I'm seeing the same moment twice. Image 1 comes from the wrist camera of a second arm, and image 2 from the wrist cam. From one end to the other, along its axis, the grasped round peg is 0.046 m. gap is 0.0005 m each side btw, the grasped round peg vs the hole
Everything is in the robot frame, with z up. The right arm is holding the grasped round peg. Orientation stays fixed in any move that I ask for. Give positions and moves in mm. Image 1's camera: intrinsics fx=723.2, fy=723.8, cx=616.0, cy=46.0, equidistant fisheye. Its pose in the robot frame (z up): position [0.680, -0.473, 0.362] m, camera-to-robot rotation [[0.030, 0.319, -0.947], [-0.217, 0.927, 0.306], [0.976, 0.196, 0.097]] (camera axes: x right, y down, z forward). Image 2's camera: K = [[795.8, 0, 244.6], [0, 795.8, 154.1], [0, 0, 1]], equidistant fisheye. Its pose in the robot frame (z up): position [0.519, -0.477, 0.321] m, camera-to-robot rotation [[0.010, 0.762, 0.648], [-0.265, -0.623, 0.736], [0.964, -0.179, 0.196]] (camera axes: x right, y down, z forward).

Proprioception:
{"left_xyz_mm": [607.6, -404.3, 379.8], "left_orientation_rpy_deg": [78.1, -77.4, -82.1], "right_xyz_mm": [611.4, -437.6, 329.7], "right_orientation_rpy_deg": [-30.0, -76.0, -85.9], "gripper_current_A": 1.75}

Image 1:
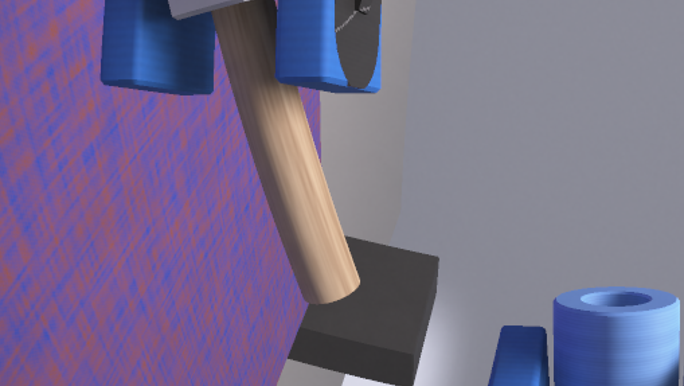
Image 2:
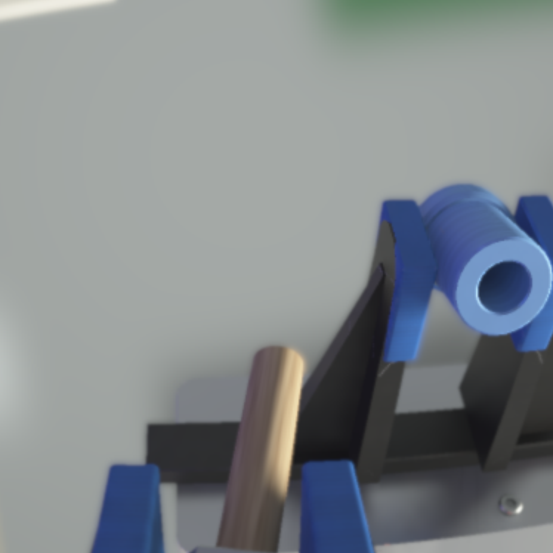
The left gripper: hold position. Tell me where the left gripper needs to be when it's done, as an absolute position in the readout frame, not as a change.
[607.6, -404.3, 379.8]

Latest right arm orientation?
[-30.0, -76.0, -85.9]

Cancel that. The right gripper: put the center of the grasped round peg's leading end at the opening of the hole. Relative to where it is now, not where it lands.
[-6.7, -1.9, 34.5]
